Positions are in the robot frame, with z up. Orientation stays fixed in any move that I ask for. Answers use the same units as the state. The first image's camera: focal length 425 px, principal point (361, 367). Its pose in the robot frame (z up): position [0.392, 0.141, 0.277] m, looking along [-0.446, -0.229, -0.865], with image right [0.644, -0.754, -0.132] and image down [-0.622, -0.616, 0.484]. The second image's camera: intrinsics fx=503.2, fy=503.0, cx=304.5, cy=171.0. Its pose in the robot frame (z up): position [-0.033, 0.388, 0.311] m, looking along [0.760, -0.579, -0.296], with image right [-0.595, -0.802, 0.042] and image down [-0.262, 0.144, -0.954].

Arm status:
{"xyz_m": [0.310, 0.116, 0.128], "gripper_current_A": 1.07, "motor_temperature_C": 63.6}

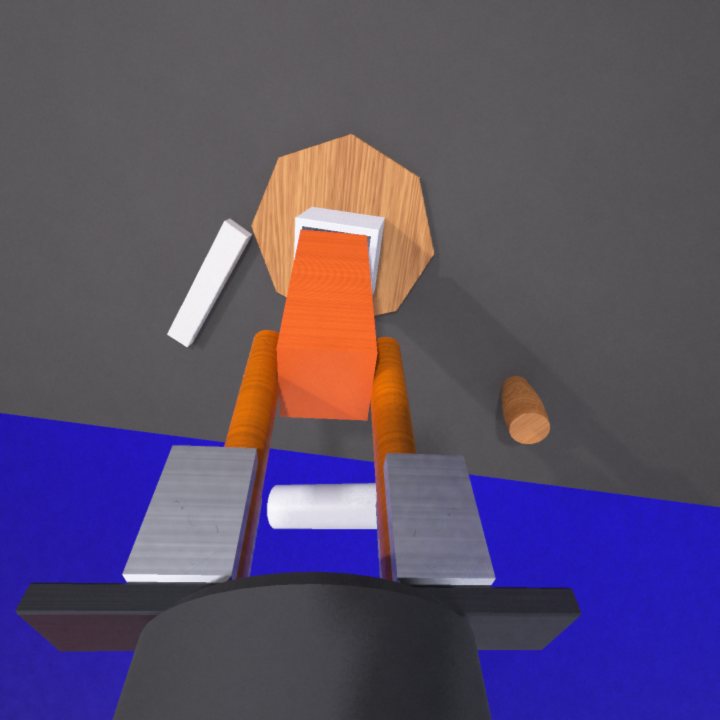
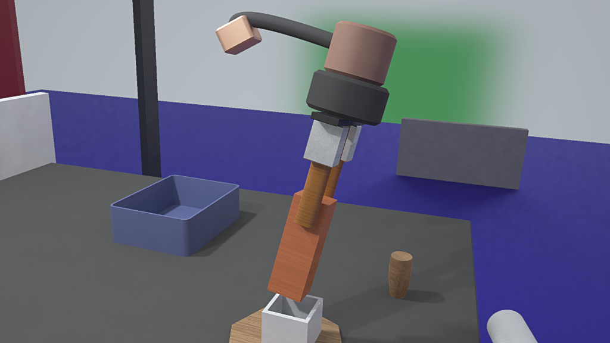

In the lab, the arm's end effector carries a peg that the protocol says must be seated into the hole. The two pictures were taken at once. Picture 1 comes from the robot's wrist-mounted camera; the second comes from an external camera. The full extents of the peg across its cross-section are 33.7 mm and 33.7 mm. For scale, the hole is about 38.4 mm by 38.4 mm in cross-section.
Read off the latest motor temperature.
63.6 C
